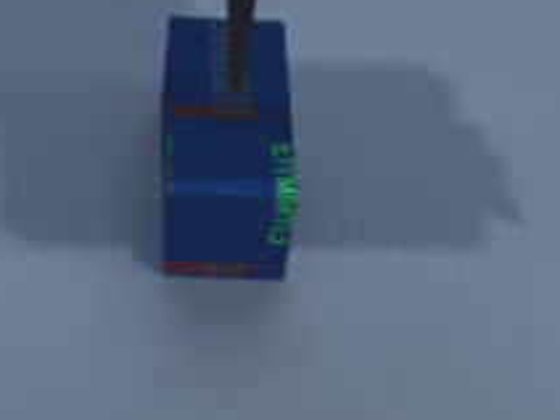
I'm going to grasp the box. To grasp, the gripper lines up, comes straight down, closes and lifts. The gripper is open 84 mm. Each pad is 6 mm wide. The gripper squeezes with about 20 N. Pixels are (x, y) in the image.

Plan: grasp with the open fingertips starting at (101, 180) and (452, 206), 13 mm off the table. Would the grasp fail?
No
